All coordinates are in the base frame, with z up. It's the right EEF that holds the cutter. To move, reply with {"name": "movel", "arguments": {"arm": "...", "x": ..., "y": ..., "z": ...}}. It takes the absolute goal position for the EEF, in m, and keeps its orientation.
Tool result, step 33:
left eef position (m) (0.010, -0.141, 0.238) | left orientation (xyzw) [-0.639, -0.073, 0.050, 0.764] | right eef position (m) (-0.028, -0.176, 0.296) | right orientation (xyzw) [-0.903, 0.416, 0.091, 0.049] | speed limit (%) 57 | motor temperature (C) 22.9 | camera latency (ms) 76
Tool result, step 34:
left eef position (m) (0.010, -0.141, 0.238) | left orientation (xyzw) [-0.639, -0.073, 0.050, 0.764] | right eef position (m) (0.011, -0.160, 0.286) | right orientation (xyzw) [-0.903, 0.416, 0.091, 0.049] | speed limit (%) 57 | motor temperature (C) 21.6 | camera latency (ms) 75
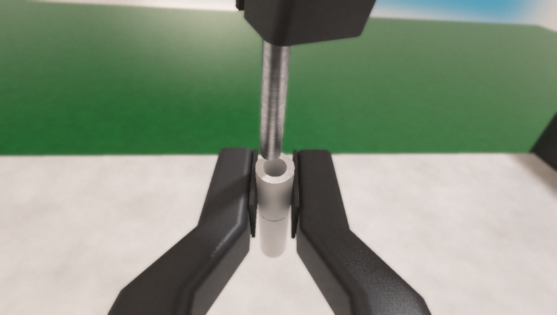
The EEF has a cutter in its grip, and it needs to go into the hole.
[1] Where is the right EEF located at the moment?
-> (0.011, -0.160, 0.286)

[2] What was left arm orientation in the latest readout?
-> [-0.639, -0.073, 0.050, 0.764]

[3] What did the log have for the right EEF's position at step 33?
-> (-0.028, -0.176, 0.296)
